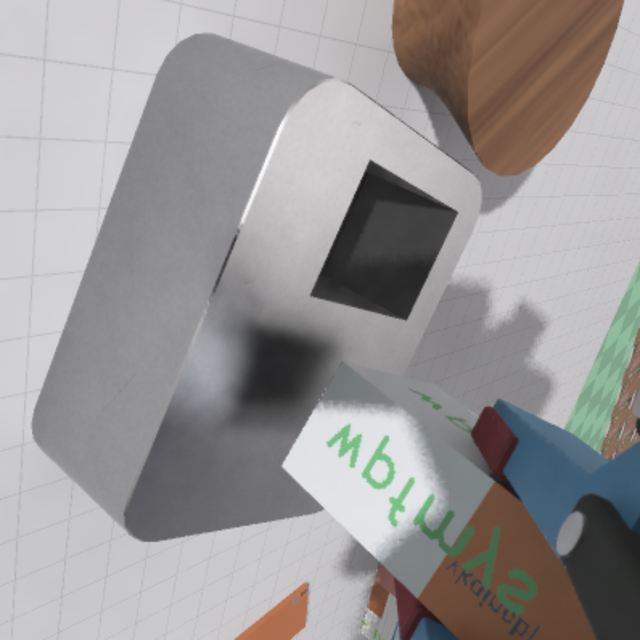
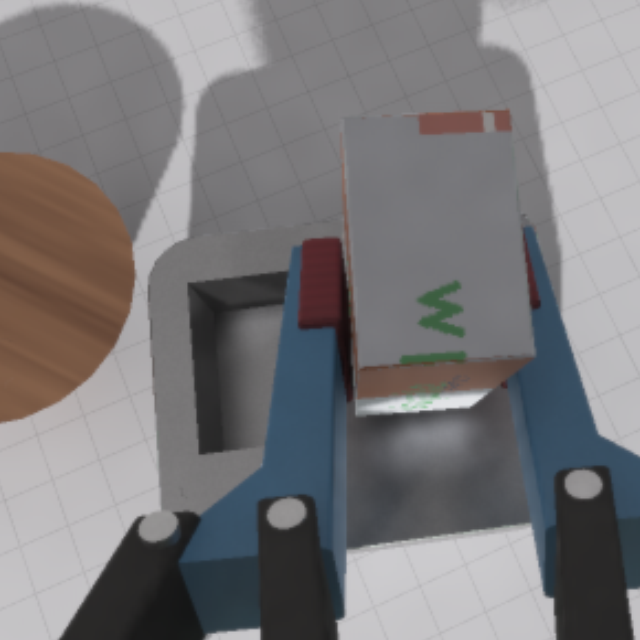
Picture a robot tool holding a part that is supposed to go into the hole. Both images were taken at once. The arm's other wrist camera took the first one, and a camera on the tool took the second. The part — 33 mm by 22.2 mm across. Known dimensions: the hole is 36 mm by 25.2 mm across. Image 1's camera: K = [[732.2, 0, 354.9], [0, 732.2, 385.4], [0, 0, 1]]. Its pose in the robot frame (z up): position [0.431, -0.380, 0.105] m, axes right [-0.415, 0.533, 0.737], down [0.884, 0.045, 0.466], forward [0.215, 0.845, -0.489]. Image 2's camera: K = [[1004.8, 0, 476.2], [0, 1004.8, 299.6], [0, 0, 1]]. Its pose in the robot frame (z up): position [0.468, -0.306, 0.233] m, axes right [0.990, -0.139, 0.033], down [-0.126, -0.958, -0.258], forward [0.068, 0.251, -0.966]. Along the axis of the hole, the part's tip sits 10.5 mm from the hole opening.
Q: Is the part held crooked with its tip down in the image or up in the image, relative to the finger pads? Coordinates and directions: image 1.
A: up
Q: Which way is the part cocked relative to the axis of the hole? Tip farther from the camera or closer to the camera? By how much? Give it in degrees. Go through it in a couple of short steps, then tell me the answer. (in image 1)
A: If it were straight, the part would be seen about 63° from end-on
It's seen about 60° from end-on
Its tail end leans 63 - 60 = 3° closer to the camera, so its tip points farther from the camera
=> 3 degrees farther
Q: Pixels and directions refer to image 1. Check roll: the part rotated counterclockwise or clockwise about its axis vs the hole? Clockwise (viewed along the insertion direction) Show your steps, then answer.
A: Across its tip, its midline runs from [334, 467] to [391, 372]
Matched to the hole, that would run from [336, 467] to [390, 372]
So it's rolled about 2° clockwise
=> clockwise
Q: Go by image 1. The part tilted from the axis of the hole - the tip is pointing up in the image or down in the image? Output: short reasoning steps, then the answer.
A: Tip at [362, 420]
50 mm back along its center line: [573, 597]
If it were straight, that would be at [593, 573]
The difference has a component of 28.4 px down in the image
At about 6.24 px/mm, that's 28.4 / 6.24 = 4.6 mm
Its tail end leans asin(4.6 / 50) = 5° that way, so its tip points up in the image
=> up
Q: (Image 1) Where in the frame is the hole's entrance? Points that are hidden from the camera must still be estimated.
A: [390, 250]
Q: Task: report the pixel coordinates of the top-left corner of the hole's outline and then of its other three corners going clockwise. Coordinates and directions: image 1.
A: [369, 159], [458, 212], [406, 320], [309, 296]
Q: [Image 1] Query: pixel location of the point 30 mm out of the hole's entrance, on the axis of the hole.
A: [523, 315]
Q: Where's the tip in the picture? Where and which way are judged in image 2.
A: [406, 327]
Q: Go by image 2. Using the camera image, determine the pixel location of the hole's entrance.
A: [254, 359]
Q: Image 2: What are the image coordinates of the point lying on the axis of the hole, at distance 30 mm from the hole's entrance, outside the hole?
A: [224, 324]
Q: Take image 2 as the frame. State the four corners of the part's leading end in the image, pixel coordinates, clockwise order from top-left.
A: [343, 249], [454, 243], [469, 406], [355, 416]
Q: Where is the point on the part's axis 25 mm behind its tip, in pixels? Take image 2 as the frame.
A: [414, 304]
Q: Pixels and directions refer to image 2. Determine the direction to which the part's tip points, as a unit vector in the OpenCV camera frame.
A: [-0.12, 0.19, 0.97]
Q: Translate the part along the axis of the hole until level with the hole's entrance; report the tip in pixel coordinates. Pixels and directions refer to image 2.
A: [408, 339]
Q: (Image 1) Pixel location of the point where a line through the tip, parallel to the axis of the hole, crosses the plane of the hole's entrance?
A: [323, 395]
